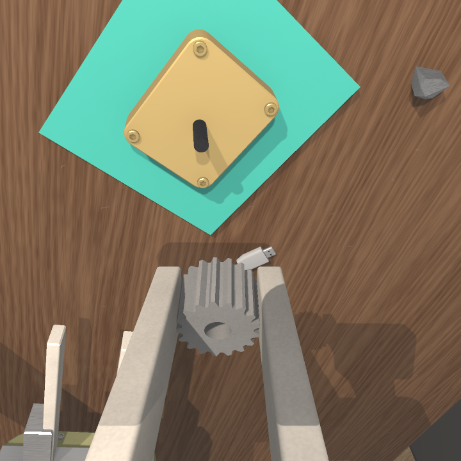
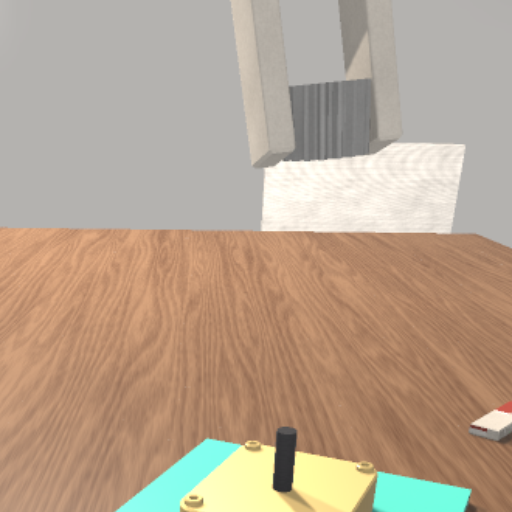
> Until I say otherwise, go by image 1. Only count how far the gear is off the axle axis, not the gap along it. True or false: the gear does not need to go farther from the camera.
True

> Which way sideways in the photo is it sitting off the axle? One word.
right

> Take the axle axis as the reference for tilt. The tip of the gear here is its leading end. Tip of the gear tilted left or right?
Right
